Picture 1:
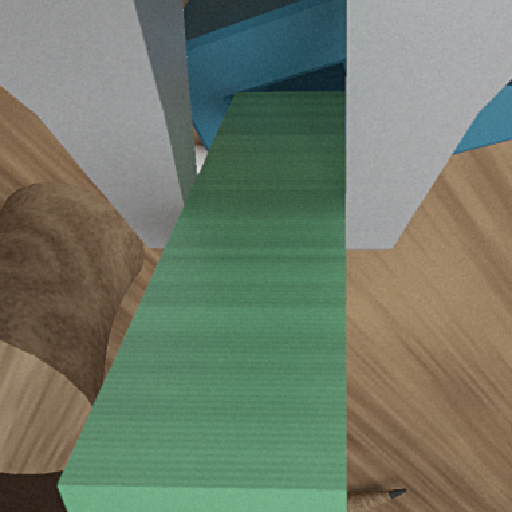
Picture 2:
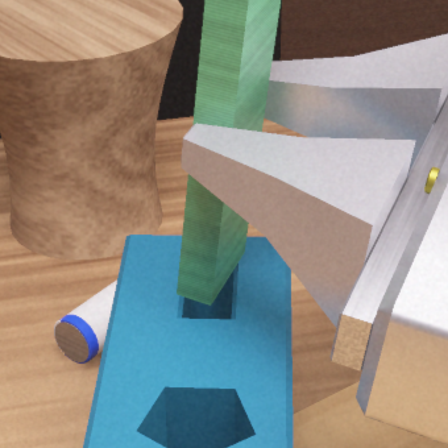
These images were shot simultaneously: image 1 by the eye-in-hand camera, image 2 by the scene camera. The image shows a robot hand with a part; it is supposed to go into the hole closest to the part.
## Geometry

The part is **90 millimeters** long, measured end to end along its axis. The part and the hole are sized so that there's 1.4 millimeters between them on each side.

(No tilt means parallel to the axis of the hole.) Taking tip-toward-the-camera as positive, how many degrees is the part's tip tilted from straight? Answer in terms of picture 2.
-5 degrees
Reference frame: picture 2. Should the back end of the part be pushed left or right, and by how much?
Left, 6°
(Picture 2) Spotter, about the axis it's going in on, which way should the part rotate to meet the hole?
Counterclockwise
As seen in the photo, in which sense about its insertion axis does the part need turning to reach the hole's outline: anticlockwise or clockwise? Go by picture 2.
anticlockwise
